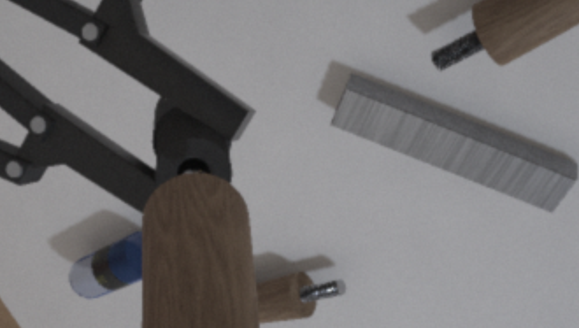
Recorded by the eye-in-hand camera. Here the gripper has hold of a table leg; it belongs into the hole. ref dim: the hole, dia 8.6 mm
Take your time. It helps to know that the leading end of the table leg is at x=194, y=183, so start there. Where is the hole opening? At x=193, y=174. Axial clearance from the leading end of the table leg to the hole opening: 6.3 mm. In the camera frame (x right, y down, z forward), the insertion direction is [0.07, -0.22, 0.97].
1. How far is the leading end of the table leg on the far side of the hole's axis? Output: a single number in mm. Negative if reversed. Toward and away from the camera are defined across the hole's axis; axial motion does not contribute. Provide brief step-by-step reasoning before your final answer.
Leading end at x=194, y=183, hole at x=193, y=174
Gap along the axis ≈ 6.3 mm
Pushed straight in, it lands at x=193, y=174
Its miss has a component of 0.0 px nearer to the camera
Scale that way ≈ 3.67 px/mm
Offset = 0.0 / 3.67 = 0.0 mm
Answer: 0.0

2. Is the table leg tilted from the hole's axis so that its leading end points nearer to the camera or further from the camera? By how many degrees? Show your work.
If it were straight, the table leg would be seen about 22° from end-on
It's seen about 22° from end-on
Its tail end leans 22 - 22 = 0°
Answer: 0°
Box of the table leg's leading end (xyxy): [178, 169, 209, 198]
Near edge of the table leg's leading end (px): x=193, y=169
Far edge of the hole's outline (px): x=194, y=189
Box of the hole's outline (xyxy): [176, 158, 210, 189]
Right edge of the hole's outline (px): x=210, y=173
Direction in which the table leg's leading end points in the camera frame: [0.07, -0.22, 0.97]
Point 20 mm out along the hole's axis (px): x=195, y=206
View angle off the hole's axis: 21°
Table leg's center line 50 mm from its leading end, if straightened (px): x=198, y=282
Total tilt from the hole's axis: 0°
